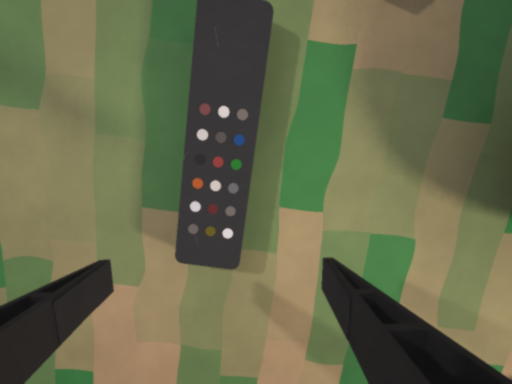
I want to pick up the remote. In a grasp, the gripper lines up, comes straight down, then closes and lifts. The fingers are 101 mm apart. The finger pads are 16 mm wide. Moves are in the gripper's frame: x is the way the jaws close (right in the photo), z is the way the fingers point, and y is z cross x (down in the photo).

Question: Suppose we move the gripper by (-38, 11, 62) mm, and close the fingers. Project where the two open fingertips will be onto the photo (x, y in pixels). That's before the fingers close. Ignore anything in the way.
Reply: (112, 247) and (247, 246)

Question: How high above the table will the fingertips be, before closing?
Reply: 7 mm

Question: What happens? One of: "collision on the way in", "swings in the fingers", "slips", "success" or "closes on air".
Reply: success
